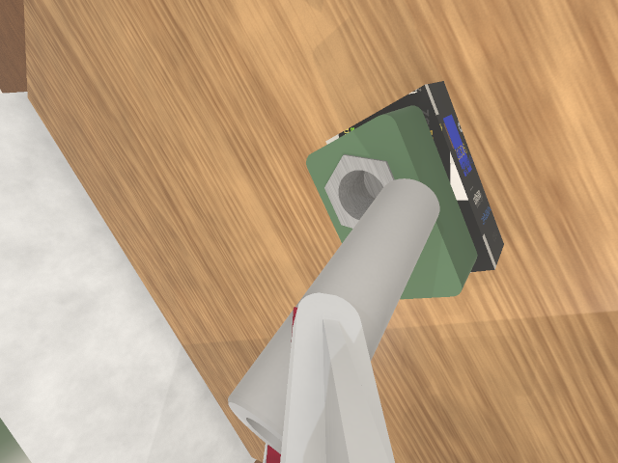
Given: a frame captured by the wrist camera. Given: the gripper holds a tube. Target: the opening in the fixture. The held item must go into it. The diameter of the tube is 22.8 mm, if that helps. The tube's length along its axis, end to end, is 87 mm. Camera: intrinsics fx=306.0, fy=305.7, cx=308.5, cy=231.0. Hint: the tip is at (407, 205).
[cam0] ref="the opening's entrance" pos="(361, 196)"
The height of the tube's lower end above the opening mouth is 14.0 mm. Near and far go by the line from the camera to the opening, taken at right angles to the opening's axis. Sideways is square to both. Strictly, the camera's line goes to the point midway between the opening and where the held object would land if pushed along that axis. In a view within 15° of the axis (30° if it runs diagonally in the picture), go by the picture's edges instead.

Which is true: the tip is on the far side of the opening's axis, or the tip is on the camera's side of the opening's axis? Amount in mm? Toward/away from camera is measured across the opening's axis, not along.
Camera's side, 23.6 mm

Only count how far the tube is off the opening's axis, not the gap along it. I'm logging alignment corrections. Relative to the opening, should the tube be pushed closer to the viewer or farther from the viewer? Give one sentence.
It should be pushed farther from the viewer.

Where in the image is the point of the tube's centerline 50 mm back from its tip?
(349, 302)

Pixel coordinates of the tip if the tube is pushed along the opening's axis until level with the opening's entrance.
(420, 193)

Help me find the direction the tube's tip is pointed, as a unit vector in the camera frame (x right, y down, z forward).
[0.52, -0.59, 0.62]

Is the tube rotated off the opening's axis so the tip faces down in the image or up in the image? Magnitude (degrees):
Up, 11°

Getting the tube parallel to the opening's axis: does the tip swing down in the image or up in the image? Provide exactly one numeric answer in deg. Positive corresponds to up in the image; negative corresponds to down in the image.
-11
